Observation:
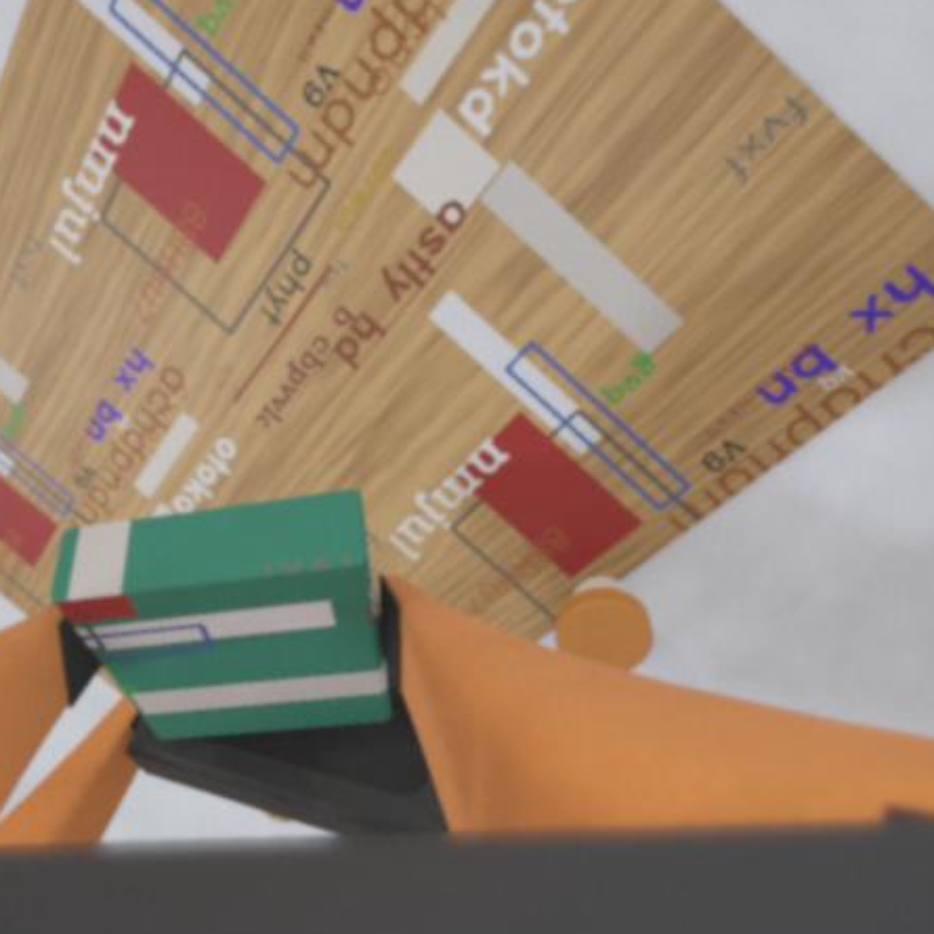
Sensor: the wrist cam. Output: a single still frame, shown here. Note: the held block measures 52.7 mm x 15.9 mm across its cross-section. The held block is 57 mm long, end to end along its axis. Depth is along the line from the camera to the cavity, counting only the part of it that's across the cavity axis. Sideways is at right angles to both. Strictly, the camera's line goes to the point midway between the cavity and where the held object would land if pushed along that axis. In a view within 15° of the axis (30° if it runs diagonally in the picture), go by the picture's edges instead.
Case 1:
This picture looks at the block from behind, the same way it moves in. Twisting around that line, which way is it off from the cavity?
Counterclockwise.
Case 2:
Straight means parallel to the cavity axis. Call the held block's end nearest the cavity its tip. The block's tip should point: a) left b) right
b
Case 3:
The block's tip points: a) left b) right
a
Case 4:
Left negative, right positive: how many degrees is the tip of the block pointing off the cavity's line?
-2°
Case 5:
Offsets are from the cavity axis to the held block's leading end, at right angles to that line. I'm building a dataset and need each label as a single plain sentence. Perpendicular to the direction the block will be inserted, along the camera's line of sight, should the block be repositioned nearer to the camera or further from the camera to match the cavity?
It should be repositioned nearer to the camera.
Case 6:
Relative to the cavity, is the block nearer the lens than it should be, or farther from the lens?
Farther
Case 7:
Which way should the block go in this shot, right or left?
It should go right.
